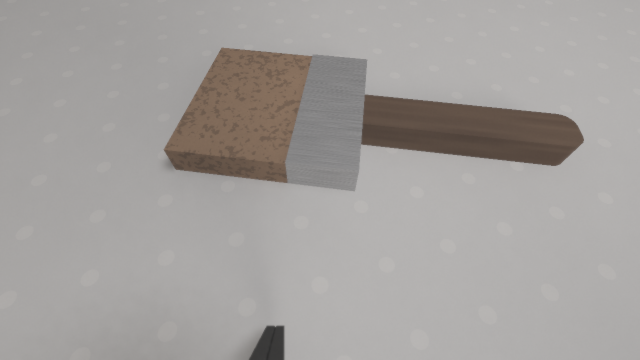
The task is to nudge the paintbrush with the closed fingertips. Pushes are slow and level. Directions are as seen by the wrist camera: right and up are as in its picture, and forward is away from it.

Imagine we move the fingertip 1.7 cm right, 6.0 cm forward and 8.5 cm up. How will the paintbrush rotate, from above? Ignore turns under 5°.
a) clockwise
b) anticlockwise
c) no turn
a
